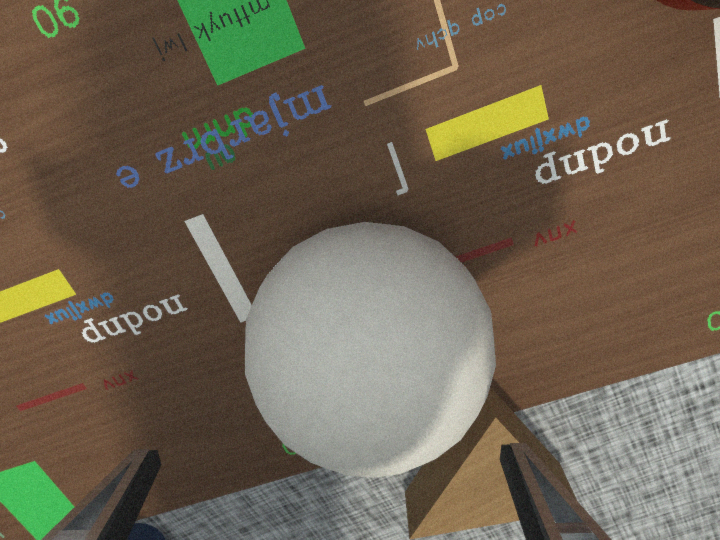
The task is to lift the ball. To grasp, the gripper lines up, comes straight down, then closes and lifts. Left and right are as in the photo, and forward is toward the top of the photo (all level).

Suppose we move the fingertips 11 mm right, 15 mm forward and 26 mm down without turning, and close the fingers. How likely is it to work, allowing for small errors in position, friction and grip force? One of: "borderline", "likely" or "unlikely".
likely

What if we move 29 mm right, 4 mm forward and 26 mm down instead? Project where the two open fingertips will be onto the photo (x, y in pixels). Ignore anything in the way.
[283, 380] and [574, 375]

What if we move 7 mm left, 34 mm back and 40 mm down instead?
[195, 444] and [441, 440]

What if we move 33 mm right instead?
[289, 456] and [629, 451]

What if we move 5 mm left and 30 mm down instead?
[179, 383] and [460, 379]
